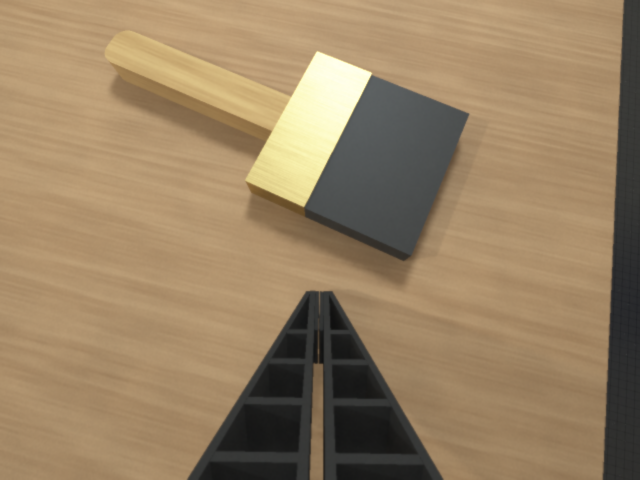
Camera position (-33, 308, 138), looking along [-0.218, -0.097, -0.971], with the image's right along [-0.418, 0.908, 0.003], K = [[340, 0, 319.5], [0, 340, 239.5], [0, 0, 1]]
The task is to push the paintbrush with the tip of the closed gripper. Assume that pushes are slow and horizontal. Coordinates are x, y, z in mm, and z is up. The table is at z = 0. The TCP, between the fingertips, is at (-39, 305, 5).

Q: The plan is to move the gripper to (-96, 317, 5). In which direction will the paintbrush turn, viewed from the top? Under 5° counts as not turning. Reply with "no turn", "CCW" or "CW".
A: CCW
